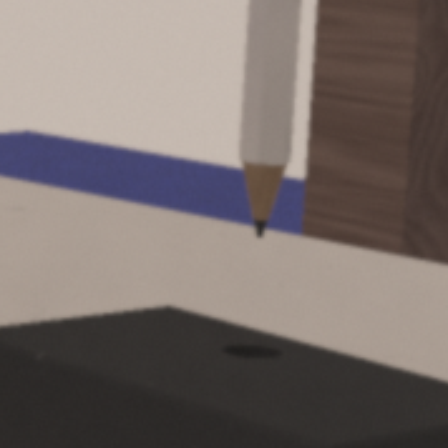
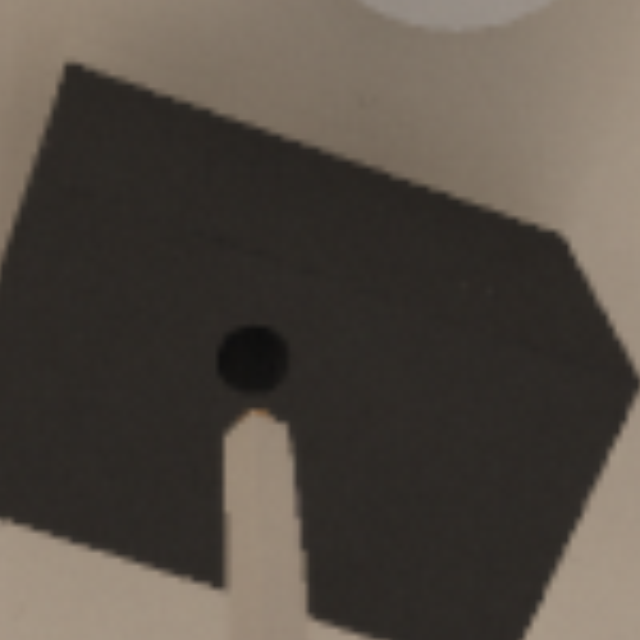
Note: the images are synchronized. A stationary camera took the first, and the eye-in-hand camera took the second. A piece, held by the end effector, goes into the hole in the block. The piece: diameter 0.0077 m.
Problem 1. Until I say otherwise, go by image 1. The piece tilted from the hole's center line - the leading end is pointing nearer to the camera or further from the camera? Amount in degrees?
0°
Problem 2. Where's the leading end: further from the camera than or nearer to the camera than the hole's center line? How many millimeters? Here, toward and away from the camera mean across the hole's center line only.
0 mm
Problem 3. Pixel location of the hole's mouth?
[252, 351]
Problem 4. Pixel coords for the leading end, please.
[259, 237]
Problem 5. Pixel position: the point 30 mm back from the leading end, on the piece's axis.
[273, 29]
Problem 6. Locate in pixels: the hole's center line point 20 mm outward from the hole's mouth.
[260, 214]
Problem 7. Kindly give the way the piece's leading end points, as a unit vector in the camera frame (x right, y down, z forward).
[-0.05, 0.99, 0.14]
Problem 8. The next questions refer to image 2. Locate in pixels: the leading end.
[256, 408]
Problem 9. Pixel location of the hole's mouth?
[253, 359]
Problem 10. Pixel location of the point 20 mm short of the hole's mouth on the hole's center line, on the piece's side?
[257, 421]
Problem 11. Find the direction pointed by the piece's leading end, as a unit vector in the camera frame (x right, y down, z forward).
[0.01, -0.40, 0.92]
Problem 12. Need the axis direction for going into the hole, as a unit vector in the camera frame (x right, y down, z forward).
[0.01, -0.40, 0.92]
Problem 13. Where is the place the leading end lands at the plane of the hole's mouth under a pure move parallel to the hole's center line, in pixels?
[253, 358]
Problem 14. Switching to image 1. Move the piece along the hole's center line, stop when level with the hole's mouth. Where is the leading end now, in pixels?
[252, 351]
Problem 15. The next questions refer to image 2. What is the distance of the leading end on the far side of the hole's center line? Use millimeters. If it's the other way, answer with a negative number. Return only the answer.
0
